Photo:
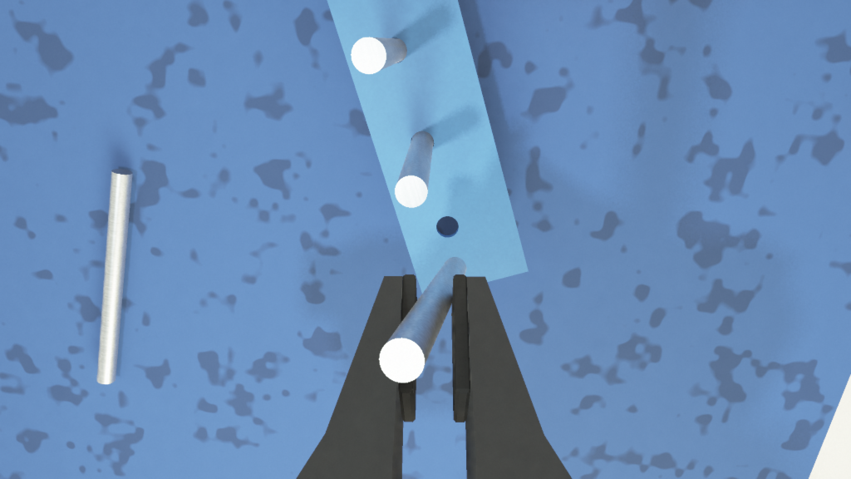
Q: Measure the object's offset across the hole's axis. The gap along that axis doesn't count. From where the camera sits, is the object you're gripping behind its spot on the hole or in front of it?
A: Behind
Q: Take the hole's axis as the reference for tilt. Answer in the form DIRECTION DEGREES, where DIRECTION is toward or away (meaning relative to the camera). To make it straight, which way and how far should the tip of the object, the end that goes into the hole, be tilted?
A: toward 12.4
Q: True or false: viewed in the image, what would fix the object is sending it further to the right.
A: False
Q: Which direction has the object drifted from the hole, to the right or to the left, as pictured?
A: It has drifted to the right.
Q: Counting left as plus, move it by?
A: 1 mm
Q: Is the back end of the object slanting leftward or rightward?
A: It slants leftward.
